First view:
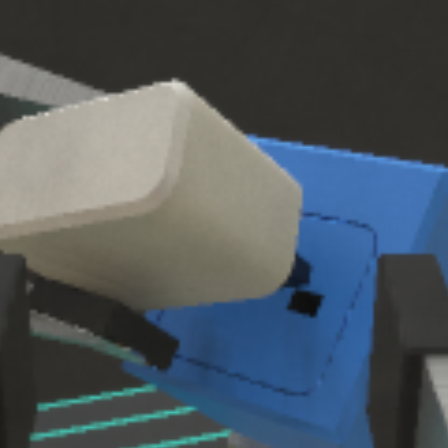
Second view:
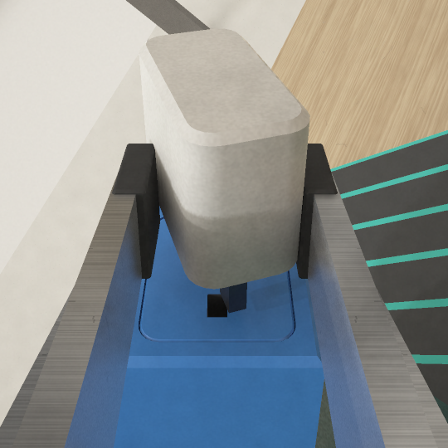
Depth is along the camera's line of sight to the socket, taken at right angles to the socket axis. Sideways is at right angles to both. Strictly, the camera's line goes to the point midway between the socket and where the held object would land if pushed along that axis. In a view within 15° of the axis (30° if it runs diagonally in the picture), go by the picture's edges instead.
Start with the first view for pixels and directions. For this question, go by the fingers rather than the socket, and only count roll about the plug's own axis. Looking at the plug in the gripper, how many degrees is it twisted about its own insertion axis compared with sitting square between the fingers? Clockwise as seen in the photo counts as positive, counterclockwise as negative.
-18°
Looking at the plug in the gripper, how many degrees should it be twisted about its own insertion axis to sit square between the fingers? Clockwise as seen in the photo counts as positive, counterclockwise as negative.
18°
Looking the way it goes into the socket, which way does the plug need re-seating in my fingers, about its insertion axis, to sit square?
Clockwise
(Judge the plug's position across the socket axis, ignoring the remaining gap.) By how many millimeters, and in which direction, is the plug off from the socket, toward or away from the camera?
1 mm away from the camera
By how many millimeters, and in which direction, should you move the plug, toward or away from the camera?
1 mm toward the camera
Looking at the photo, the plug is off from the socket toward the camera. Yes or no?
No
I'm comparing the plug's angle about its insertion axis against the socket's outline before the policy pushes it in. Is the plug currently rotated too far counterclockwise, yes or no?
Yes.
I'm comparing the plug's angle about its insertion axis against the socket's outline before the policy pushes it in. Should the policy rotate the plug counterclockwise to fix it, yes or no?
No.
